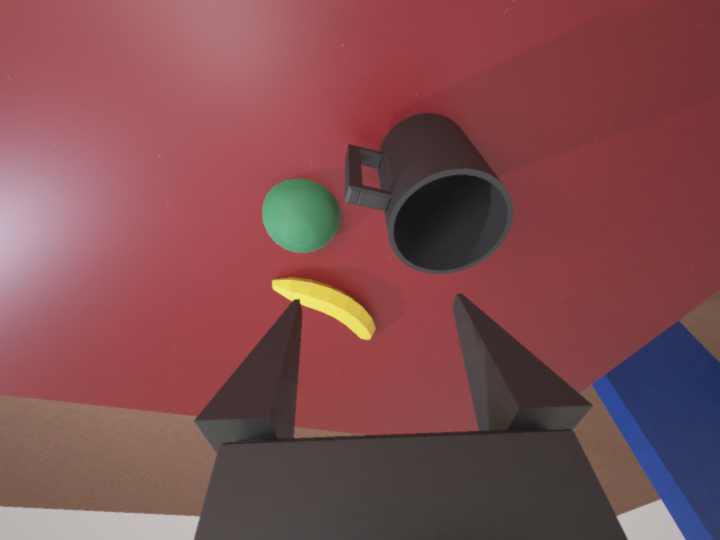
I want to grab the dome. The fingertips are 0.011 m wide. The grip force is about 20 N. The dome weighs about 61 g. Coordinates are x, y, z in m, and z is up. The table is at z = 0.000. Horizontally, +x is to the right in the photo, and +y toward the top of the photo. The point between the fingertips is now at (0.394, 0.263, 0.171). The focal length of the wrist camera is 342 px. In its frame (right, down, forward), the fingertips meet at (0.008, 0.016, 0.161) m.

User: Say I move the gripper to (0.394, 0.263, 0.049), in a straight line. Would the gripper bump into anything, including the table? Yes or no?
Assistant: No

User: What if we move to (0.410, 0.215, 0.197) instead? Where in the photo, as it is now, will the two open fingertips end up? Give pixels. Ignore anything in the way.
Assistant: (337, 409) and (480, 403)

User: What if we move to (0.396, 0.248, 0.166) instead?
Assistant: (308, 319) and (450, 314)

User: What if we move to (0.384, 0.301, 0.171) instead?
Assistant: (264, 240) and (445, 234)

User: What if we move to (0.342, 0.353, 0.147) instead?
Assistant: (127, 80) and (333, 74)
